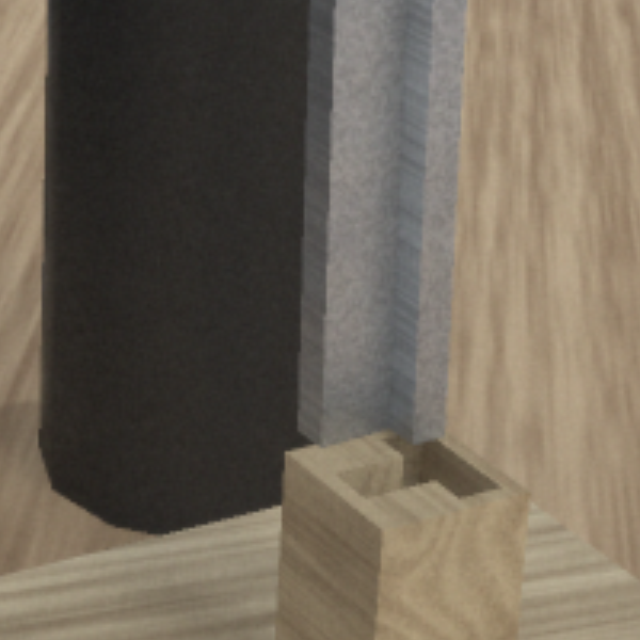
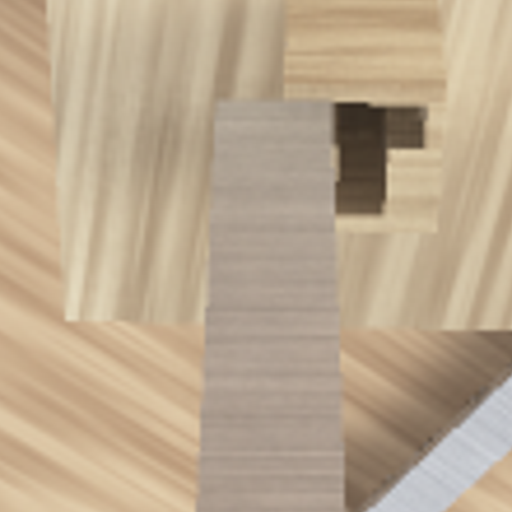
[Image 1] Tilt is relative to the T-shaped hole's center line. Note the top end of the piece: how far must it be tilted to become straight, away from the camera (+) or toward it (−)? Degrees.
2°
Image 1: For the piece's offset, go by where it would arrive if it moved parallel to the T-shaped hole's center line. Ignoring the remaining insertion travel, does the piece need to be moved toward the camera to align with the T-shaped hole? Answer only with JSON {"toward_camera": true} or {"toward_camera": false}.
{"toward_camera": true}
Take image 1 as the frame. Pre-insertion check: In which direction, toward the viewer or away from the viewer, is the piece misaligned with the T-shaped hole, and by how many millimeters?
Away from the viewer, 7.4 mm
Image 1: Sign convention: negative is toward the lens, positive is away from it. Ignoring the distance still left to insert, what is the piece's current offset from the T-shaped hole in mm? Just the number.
7.4
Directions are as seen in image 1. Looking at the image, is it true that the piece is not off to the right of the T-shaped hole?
Yes
